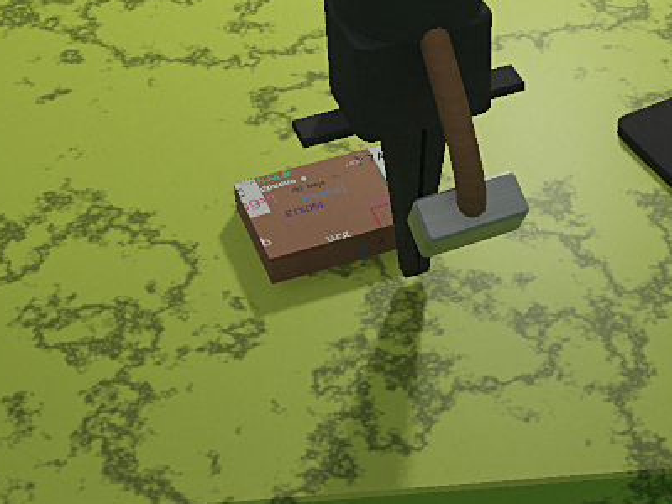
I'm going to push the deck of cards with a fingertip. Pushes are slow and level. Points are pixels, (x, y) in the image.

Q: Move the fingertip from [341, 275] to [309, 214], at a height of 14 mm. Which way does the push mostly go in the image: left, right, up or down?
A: up

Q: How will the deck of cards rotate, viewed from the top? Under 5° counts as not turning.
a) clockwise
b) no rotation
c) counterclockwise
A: a
